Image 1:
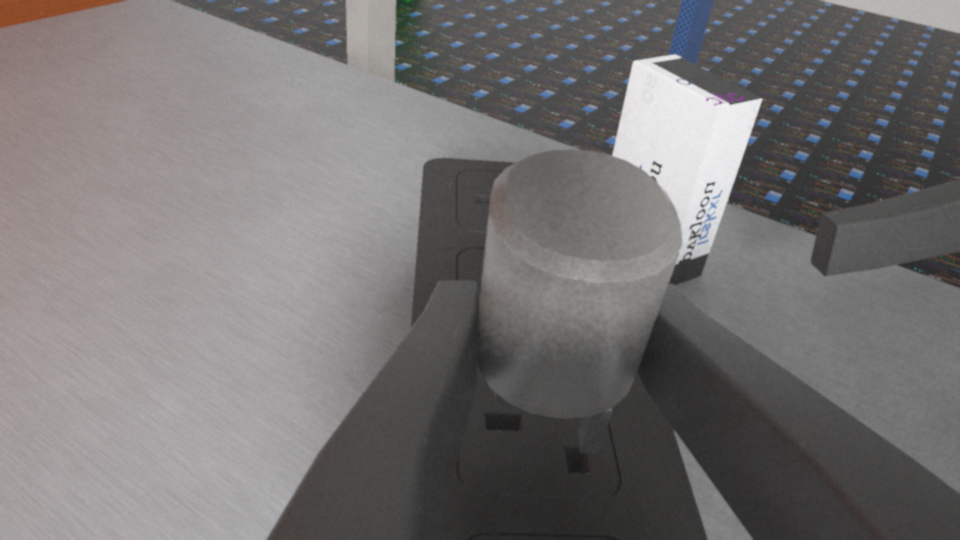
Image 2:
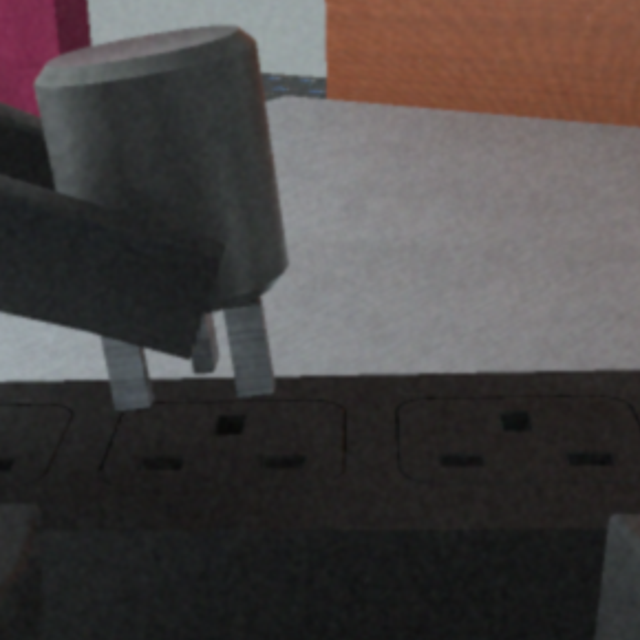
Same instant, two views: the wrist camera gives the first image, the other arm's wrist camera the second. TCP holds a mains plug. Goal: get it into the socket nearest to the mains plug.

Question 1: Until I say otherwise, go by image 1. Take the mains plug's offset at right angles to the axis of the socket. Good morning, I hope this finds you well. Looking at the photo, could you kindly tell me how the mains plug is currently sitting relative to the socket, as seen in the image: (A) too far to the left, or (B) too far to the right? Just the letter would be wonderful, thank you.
B
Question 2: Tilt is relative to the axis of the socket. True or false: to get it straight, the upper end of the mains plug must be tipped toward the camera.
False
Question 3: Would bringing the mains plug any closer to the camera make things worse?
Yes
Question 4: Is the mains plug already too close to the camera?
Yes
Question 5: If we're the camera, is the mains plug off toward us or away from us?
toward us
